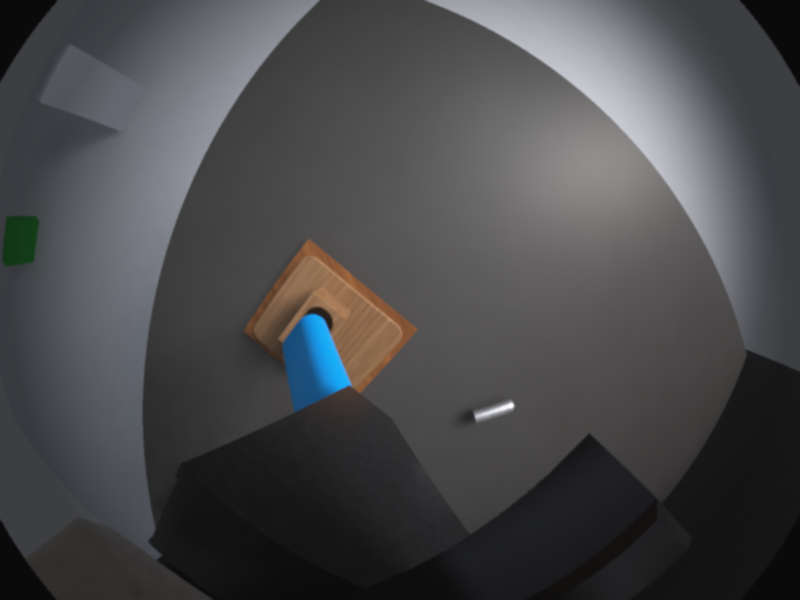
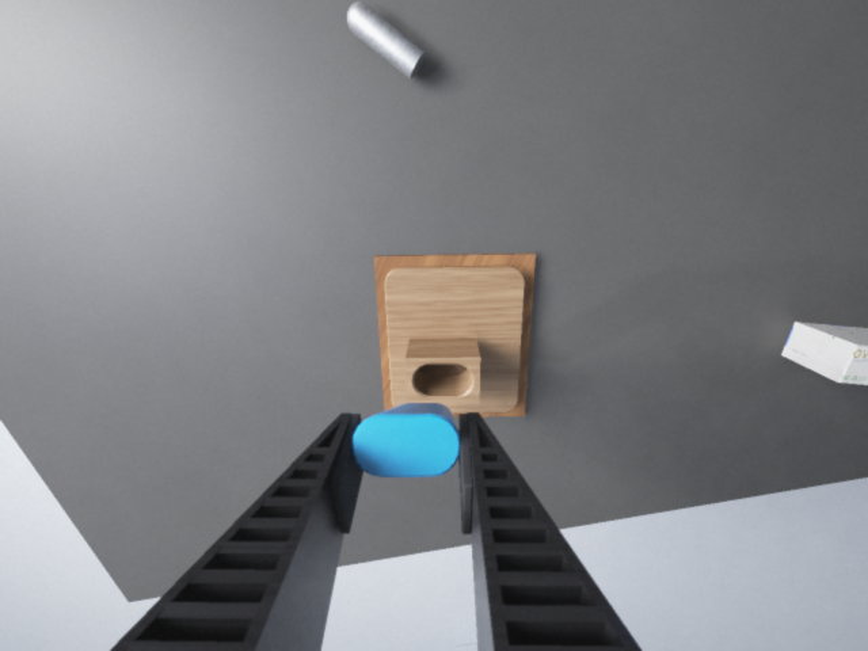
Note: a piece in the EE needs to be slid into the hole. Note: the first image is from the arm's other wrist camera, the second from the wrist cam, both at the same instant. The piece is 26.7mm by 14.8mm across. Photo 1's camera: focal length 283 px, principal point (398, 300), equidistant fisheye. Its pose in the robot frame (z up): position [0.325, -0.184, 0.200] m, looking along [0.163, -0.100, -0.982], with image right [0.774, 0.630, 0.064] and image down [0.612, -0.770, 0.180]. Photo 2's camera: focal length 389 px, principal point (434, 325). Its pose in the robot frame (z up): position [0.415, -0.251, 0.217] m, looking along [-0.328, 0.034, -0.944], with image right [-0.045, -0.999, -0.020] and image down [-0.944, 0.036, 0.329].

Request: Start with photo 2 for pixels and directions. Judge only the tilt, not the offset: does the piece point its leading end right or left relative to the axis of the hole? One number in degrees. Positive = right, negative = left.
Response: 1
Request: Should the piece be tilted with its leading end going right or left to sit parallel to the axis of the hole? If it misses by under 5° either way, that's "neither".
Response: neither
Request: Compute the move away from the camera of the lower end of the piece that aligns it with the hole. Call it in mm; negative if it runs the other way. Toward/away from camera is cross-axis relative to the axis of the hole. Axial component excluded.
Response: -1
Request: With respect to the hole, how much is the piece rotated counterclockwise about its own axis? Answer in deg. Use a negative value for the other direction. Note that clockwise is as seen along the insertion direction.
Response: 0
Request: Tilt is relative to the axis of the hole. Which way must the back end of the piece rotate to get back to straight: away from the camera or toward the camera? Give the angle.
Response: Away from the camera, 28°
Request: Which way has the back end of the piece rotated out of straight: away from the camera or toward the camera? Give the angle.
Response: Toward the camera, 28°
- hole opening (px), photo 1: (311, 330)
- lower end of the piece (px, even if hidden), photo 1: (304, 336)
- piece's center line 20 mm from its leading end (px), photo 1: (311, 362)
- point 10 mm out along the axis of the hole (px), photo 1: (307, 334)
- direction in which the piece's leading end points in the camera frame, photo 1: [-0.41, -0.46, 0.78]
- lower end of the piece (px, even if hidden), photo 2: (422, 420)
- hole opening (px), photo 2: (443, 381)
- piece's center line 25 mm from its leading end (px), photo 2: (418, 426)
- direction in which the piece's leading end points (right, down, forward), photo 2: [0.02, 0.16, 0.99]
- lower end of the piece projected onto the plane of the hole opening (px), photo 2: (425, 382)
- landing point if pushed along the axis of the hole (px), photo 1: (318, 318)
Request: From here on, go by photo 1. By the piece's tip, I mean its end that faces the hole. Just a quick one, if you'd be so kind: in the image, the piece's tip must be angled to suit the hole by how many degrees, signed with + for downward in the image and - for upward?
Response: +18°
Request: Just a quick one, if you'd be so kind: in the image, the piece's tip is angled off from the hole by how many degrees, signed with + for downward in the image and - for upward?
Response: -18°
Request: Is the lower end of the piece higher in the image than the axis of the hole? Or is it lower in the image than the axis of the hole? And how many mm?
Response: 7 mm higher
